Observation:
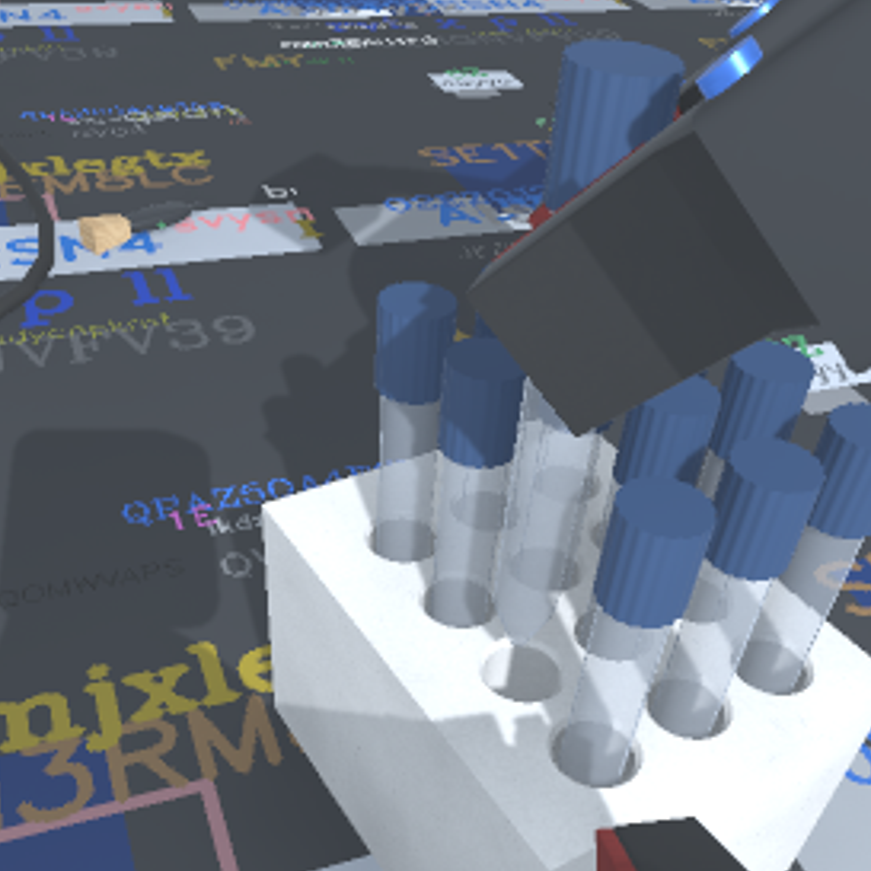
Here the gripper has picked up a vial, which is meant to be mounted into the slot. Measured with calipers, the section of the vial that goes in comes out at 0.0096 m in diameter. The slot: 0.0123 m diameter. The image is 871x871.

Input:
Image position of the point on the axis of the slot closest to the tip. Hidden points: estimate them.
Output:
(527, 642)
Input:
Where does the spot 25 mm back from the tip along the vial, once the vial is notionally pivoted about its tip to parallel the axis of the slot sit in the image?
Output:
(540, 513)
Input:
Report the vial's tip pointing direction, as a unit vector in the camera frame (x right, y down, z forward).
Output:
[-0.07, 0.71, 0.70]
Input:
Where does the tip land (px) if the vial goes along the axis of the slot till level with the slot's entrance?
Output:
(512, 667)
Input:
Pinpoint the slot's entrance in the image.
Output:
(522, 668)
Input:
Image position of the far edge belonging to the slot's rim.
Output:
(527, 642)
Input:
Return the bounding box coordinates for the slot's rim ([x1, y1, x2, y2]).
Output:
[484, 641, 561, 698]
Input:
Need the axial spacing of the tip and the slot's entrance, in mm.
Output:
6.0
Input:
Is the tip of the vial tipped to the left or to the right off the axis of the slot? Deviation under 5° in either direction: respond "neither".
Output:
neither
